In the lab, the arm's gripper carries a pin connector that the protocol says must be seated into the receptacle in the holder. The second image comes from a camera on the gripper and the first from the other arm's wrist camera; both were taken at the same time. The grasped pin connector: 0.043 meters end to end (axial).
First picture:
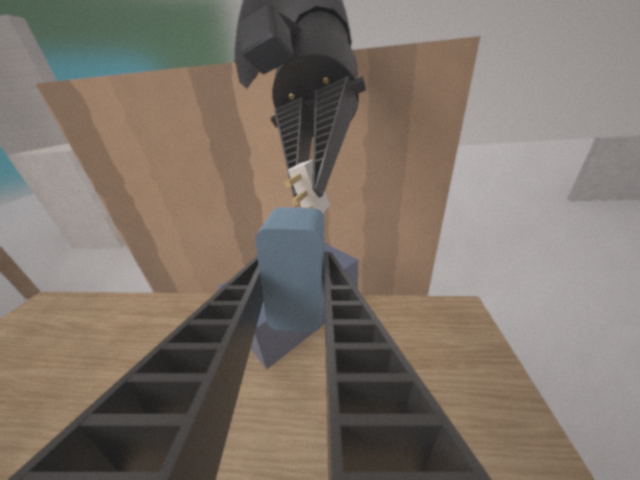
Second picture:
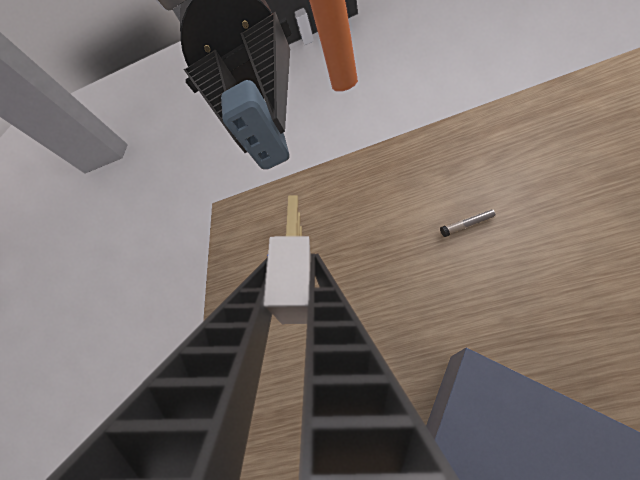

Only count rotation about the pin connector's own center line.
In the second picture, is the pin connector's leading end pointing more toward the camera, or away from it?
away
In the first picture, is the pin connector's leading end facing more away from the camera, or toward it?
toward
